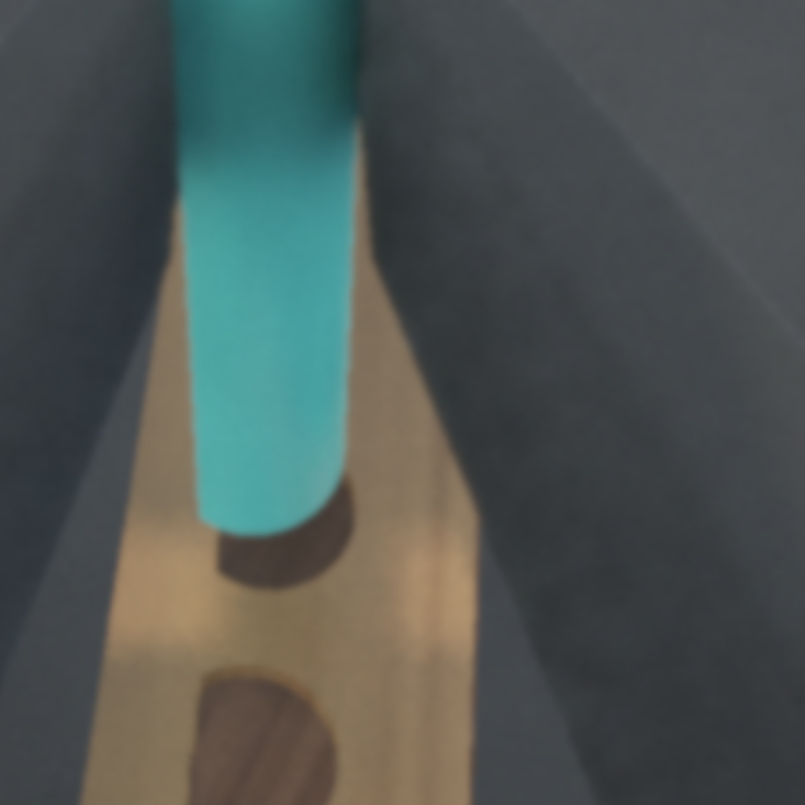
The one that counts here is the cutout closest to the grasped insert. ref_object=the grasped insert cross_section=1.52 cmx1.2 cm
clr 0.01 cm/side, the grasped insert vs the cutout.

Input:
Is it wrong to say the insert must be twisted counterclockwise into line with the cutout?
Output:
Yes
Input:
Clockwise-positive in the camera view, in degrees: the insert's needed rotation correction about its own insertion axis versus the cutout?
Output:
6°
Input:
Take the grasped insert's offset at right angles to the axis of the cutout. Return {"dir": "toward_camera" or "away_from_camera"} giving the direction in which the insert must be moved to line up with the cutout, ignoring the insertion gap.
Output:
{"dir": "away_from_camera"}
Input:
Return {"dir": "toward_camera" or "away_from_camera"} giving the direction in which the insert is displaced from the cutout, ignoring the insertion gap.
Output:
{"dir": "toward_camera"}
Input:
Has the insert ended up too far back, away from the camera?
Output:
No
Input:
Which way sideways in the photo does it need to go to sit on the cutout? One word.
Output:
right
